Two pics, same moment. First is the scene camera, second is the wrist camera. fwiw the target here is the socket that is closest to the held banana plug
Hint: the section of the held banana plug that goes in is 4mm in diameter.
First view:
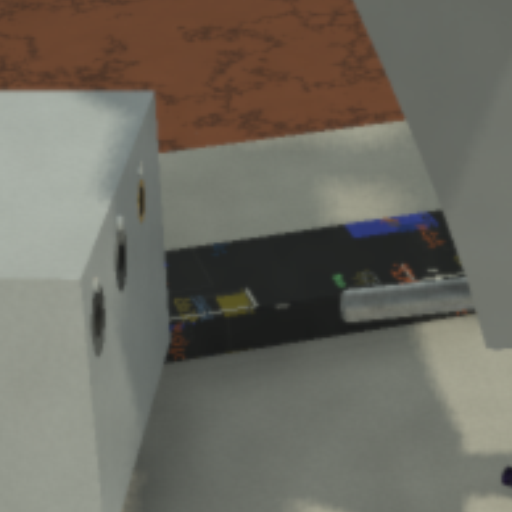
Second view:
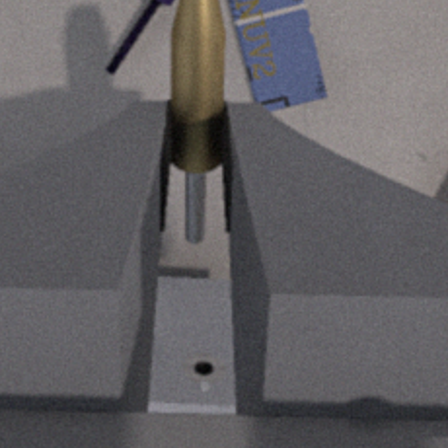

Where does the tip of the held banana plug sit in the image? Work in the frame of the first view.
x=341, y=306
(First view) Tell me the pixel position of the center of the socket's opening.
x=98, y=320
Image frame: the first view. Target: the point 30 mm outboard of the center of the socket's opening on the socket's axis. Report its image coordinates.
x=338, y=324
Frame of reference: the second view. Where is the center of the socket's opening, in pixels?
x=203, y=368
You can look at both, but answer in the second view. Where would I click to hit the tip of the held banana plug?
x=194, y=239
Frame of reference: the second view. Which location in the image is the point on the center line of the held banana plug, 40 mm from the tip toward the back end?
x=198, y=50
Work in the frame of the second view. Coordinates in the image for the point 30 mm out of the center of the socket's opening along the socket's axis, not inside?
x=212, y=239
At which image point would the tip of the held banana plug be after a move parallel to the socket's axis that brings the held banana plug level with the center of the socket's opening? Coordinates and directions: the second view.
x=187, y=369
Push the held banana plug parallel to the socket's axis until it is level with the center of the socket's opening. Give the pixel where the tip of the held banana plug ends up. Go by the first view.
x=102, y=303
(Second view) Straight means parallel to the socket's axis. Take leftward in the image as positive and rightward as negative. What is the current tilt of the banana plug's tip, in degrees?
-2°
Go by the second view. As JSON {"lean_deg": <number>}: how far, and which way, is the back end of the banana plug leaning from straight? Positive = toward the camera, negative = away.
{"lean_deg": 7}
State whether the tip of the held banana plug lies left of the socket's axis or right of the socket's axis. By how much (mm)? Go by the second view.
left, 3.4 mm
